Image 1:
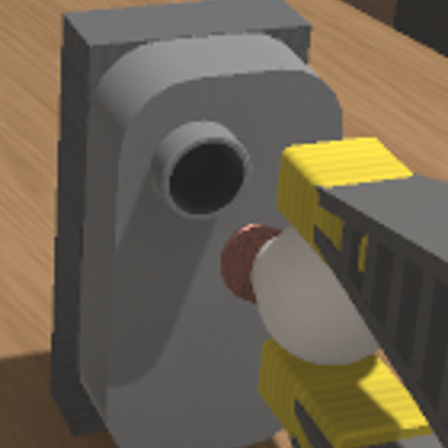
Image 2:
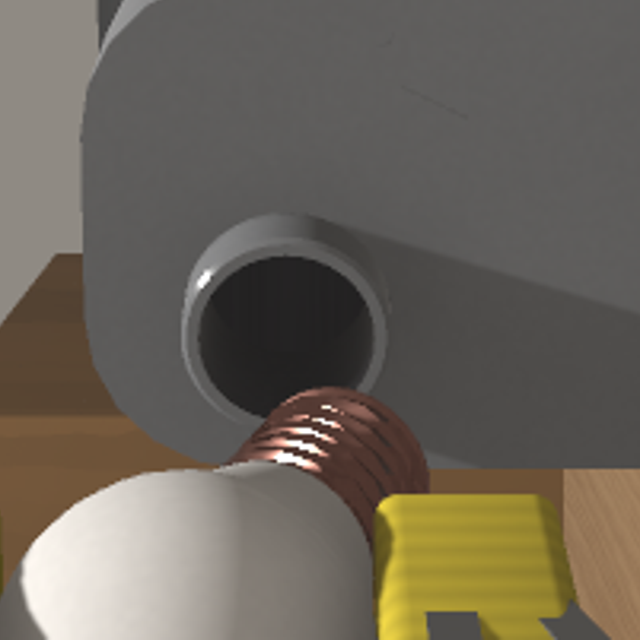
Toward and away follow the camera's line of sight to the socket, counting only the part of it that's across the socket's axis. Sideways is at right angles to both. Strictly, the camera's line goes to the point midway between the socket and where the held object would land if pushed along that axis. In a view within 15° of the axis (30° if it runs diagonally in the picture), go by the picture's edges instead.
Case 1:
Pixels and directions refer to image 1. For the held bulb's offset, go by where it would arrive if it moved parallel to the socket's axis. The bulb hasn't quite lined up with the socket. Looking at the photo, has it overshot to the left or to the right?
It has overshot to the left.
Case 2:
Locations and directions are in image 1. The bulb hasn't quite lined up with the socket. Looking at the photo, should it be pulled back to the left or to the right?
It should be pulled back to the right.
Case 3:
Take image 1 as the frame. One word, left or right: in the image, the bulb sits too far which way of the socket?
left
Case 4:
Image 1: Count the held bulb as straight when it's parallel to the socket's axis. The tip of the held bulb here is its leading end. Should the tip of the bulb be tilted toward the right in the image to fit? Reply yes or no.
yes
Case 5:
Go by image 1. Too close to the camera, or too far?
Too far.
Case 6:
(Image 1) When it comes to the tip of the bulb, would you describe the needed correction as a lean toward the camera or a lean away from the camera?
Toward
